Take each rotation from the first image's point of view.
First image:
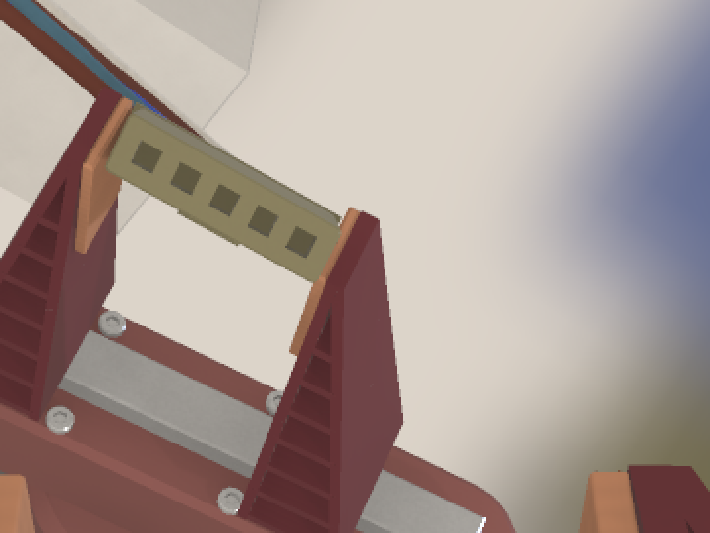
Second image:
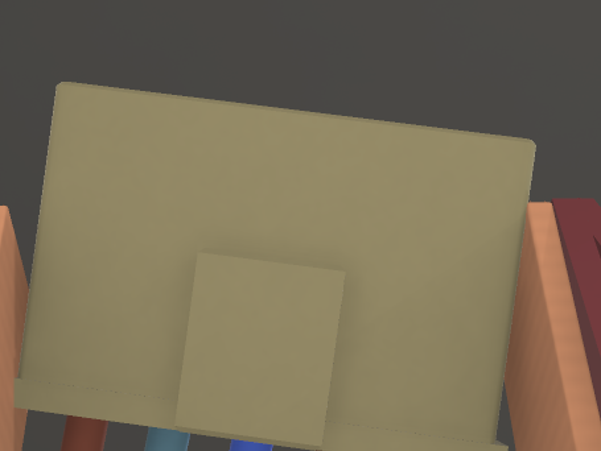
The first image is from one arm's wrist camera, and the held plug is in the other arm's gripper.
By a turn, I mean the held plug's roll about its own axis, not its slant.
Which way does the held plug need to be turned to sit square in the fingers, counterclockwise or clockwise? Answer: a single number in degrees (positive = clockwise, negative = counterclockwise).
-4
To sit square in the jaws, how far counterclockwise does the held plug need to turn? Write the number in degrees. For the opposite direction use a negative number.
4
